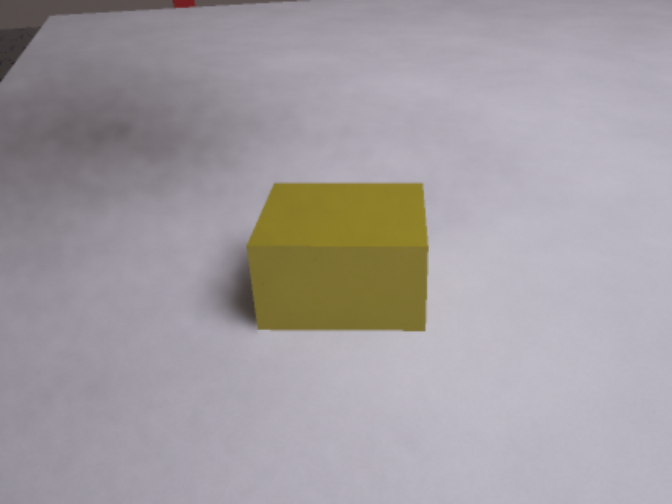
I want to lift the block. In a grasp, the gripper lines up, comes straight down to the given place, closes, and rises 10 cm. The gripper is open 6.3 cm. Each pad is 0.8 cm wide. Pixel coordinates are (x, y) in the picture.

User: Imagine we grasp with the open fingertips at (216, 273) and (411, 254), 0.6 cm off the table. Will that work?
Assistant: No
